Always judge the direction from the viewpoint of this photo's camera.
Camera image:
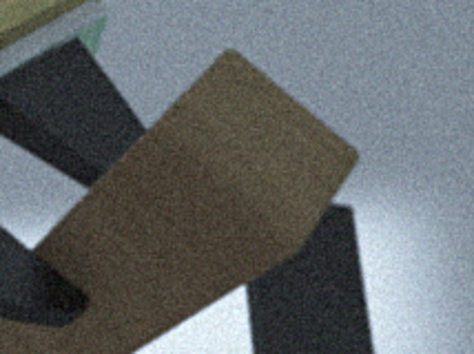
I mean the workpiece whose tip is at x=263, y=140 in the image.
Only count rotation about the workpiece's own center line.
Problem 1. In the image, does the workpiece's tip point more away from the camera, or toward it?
toward

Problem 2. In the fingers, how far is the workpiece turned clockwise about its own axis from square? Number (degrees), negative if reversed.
-7
